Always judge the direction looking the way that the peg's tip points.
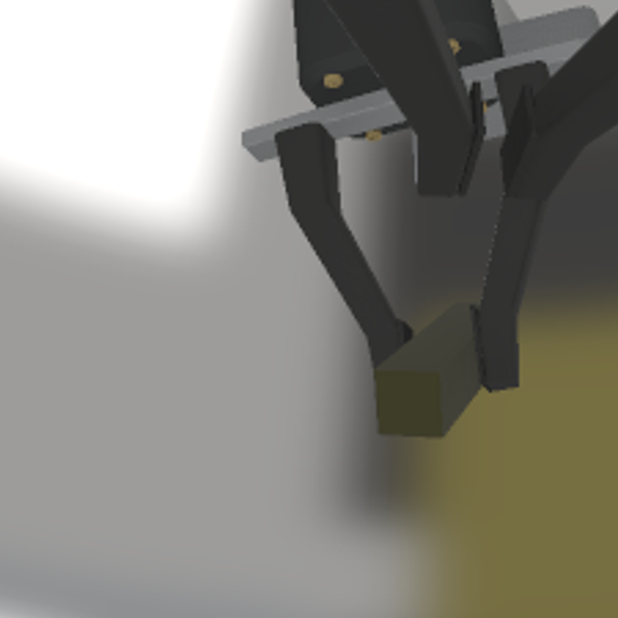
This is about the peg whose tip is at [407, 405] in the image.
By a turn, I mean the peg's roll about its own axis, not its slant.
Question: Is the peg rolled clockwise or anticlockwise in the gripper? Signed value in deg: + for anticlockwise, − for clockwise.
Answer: 11
